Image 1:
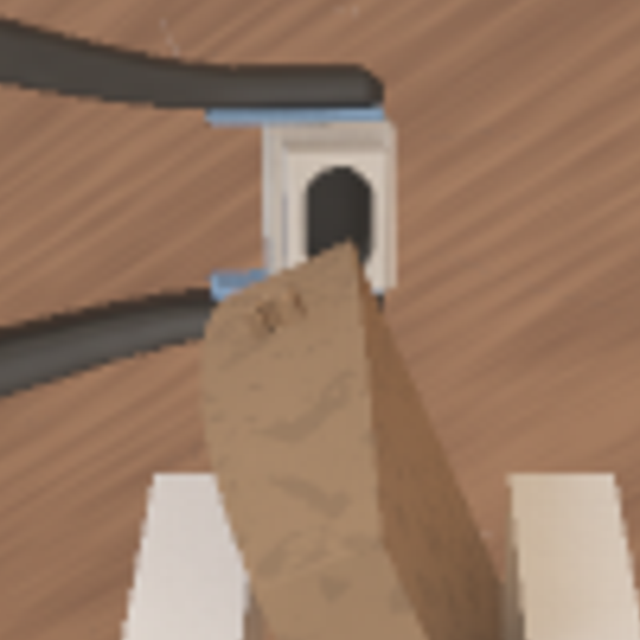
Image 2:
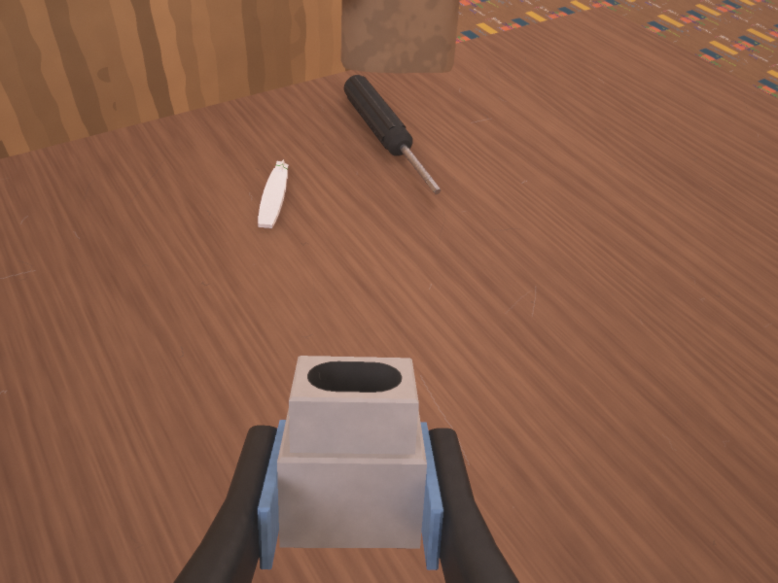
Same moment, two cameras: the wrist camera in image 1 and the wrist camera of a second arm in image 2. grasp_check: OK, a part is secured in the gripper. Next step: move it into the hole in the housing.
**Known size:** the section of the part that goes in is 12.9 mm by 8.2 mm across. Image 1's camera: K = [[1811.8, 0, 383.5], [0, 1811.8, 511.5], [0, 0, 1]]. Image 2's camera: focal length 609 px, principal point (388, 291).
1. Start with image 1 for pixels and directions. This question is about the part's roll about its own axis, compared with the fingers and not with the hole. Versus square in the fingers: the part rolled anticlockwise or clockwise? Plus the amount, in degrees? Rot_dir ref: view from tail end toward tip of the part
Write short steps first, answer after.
Across its tip, its midline runs from (313, 358) to (386, 326)
Square in the fingers, that would run from (310, 343) to (390, 342)
So it's rolled about 23° anticlockwise
Answer: Anticlockwise, 23°
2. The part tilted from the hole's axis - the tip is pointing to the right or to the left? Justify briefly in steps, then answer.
Tip at (350, 342)
50 mm back along its center line: (368, 523)
If it were straight, that would be at (421, 519)
The difference has a component of 52.8 px to the left
At about 13.78 px/mm, that's 52.8 / 13.78 = 3.8 mm
Its tail end leans asin(3.8 / 50) = 4° that way, so its tip points to the right
Answer: Right
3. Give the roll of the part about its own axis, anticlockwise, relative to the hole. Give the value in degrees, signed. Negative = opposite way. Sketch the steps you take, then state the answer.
Across its tip, its midline runs from (313, 358) to (386, 326)
Matched to the hole, that would run from (310, 343) to (390, 342)
So it's rolled about 23° anticlockwise
Answer: 23
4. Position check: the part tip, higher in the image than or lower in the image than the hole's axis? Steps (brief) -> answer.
Tip at (350, 342), hole at (338, 222)
Gap along the axis ≈ 40.6 mm
Pushed straight in, it lands at (315, 255)
Its miss has a component of 32.1 px toward the bottom of the picture
Scale that way ≈ 8.36 px/mm
Offset = 32.1 / 8.36 = 3.8 mm
Answer: Lower
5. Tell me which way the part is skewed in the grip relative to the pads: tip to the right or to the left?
Left
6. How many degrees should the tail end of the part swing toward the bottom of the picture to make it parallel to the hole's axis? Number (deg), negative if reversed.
0
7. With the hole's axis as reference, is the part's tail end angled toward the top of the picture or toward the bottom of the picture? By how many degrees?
0°
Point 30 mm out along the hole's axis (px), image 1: (367, 279)
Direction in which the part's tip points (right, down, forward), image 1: [-0.04, -0.35, 0.94]
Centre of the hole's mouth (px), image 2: (354, 376)
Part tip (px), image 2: (397, 68)
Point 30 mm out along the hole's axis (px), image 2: (360, 159)
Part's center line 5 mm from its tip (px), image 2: (400, 19)
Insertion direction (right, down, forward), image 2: [-0.04, 0.93, 0.37]
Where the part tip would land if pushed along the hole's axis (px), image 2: (383, 387)
